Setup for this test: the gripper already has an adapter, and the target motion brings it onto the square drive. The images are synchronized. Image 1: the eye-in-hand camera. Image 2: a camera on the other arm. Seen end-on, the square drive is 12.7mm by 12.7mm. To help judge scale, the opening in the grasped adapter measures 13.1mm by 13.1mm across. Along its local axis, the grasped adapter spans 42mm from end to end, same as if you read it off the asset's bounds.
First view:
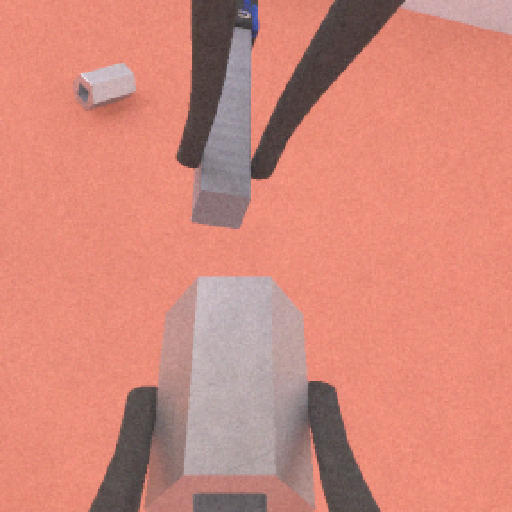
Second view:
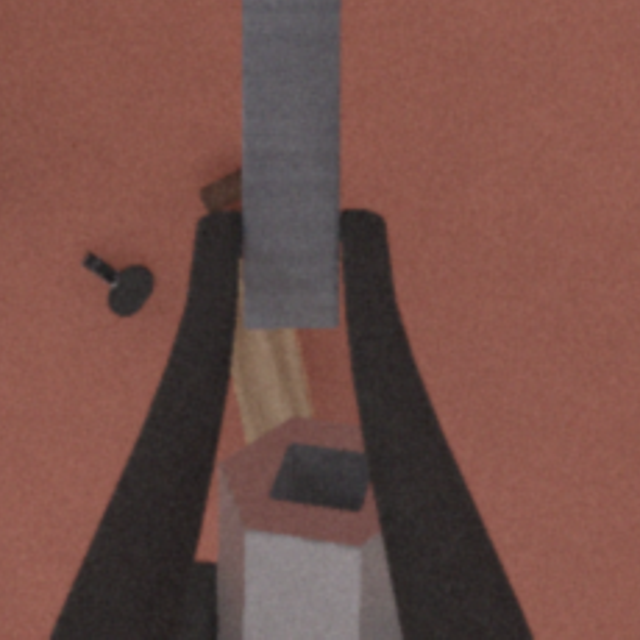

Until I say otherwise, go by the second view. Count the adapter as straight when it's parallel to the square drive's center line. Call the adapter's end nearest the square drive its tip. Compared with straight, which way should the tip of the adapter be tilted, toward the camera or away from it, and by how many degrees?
Toward the camera, 4°
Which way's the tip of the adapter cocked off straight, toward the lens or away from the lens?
Away
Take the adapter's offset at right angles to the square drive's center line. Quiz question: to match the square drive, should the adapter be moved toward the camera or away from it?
Toward it
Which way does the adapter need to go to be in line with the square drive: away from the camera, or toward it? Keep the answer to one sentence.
It needs to go toward the camera.
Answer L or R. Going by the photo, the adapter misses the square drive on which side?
R
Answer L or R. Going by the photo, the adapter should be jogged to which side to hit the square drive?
L
